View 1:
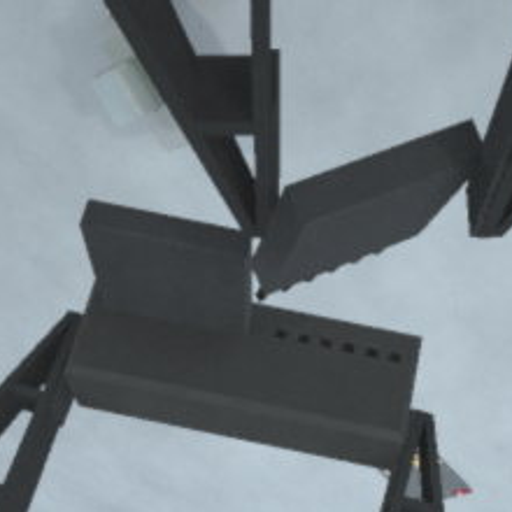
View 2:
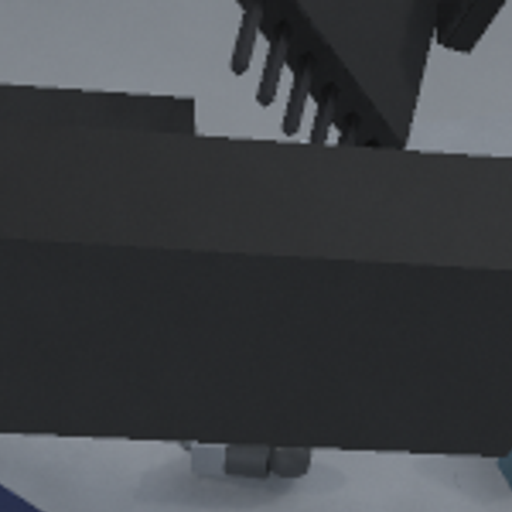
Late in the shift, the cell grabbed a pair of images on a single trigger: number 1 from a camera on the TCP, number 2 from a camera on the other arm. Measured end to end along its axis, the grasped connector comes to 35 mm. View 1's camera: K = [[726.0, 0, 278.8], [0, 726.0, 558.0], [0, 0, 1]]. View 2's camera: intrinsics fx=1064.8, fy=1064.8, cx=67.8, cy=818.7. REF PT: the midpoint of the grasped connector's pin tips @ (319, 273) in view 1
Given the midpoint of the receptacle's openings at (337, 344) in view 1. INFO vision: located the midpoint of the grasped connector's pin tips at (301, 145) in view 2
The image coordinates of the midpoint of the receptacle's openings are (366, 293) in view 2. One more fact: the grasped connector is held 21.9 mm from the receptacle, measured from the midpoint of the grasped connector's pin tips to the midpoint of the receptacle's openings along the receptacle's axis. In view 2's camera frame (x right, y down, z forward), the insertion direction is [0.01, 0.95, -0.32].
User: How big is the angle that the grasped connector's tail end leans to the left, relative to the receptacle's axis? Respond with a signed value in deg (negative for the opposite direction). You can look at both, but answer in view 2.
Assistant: -17
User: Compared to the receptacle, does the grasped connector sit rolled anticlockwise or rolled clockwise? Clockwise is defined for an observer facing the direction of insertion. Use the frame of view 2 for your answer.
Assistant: anticlockwise
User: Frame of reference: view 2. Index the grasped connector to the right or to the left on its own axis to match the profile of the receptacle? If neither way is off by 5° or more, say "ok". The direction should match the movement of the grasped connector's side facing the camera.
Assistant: left
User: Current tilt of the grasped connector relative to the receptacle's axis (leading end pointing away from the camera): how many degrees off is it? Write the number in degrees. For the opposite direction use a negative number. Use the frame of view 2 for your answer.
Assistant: 6
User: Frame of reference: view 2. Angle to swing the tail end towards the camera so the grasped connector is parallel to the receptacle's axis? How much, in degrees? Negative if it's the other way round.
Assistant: -6
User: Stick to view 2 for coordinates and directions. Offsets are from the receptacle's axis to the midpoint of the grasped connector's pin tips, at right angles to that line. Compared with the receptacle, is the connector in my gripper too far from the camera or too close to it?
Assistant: It's too close to the camera.
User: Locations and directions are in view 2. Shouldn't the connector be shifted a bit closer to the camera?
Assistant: No
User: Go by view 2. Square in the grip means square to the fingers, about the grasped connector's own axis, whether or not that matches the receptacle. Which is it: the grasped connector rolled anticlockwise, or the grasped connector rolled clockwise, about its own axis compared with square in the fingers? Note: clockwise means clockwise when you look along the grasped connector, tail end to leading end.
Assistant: anticlockwise
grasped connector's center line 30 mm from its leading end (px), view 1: (377, 189)
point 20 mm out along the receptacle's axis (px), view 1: (350, 284)
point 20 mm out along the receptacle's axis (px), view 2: (350, 163)
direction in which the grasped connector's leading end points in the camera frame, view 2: [-0.25, 0.96, -0.13]
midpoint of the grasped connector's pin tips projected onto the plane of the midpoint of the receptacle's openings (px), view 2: (315, 287)
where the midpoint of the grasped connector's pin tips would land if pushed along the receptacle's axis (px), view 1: (309, 340)
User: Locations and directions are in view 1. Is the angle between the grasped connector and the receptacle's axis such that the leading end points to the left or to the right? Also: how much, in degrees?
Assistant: left, 13°
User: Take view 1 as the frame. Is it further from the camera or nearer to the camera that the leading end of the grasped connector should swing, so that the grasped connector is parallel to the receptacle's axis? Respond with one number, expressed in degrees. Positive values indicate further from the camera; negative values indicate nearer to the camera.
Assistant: -13
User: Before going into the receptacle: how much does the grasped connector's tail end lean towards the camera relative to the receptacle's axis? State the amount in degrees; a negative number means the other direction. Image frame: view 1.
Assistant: 13
